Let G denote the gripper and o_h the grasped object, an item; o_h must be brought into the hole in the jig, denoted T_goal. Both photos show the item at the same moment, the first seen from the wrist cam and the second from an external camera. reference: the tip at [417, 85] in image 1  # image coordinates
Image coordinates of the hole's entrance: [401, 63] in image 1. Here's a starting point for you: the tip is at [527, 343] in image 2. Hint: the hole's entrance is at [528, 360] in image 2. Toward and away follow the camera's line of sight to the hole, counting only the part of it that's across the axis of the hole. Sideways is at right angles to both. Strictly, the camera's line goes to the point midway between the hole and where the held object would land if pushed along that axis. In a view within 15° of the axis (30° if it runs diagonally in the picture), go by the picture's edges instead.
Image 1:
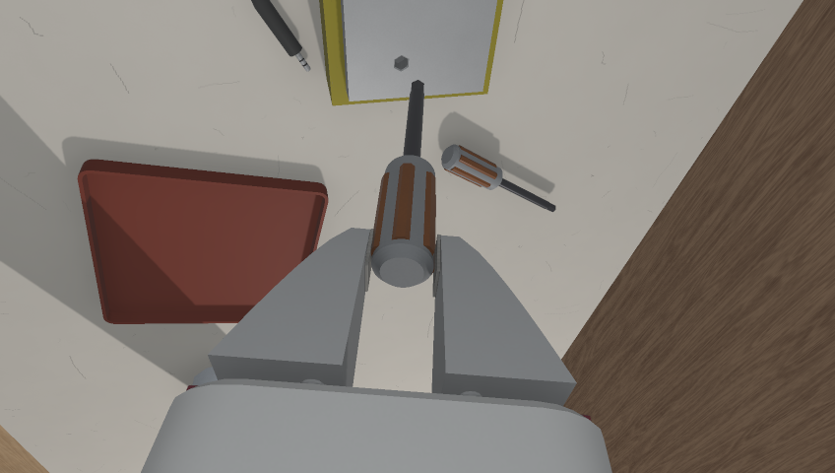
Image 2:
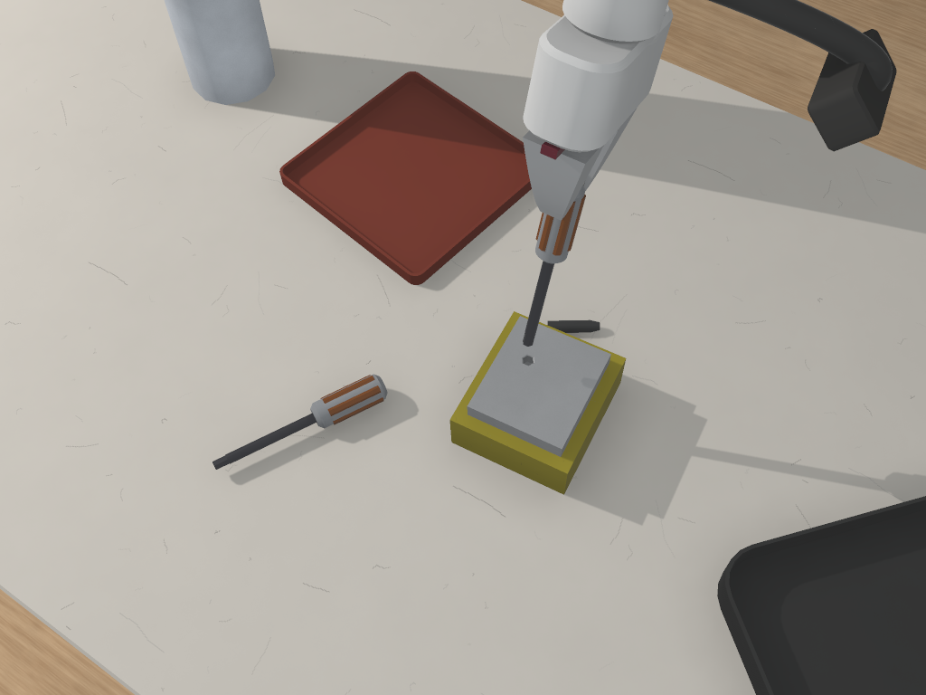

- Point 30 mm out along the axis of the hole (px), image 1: [413, 89]
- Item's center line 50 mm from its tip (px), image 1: [413, 136]
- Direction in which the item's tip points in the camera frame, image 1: [0.04, -0.68, 0.73]
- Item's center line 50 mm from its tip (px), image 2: [541, 288]
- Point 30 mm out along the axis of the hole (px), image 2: [529, 337]
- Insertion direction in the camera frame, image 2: [0.02, 0.52, 0.85]
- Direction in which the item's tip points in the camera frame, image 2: [-0.14, 0.69, 0.71]
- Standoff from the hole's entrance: 26.4 mm
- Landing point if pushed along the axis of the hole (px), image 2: [526, 363]
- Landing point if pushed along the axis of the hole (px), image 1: [406, 62]

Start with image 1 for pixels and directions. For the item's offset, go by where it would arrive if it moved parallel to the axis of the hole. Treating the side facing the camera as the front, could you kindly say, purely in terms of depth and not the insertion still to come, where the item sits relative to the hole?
Behind it

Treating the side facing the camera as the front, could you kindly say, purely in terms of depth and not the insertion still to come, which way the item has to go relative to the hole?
Toward the front

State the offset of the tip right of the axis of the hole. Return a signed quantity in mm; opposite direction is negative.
2.7

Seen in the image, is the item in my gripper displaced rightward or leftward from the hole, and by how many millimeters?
Rightward, 2.7 mm

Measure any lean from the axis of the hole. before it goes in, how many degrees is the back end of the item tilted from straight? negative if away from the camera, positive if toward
+9°

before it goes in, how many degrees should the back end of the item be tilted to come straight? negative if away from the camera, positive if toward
-9°

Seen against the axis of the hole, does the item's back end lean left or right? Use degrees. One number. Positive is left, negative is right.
13

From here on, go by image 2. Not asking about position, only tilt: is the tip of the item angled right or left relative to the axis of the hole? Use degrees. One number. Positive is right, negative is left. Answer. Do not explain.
-8

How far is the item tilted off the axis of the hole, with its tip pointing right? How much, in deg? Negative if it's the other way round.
-8
